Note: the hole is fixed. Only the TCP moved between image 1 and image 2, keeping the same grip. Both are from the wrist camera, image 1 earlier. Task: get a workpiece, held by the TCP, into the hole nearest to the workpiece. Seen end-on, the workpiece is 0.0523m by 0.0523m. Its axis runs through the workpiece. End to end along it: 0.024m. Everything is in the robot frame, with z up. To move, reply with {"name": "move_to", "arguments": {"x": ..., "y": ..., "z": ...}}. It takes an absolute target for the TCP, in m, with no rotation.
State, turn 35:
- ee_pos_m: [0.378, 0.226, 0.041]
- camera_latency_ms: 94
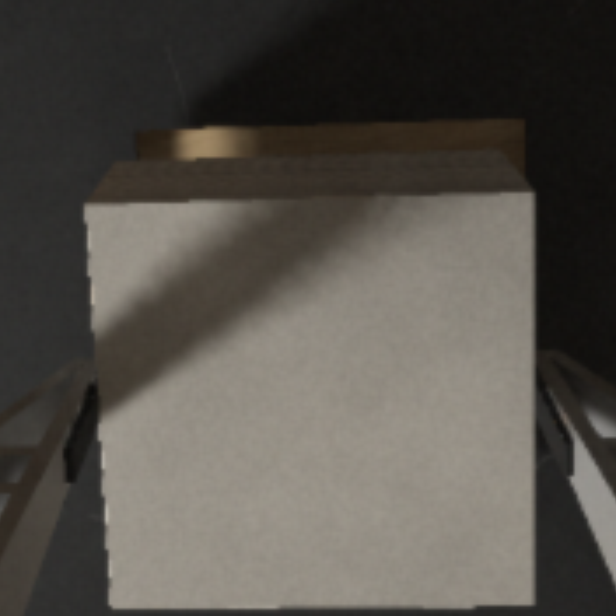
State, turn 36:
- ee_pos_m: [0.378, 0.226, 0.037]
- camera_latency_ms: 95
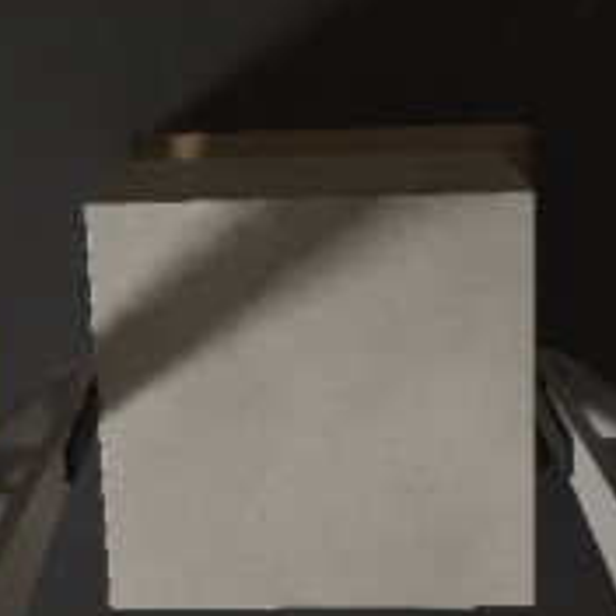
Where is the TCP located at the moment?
[0.378, 0.226, 0.037]
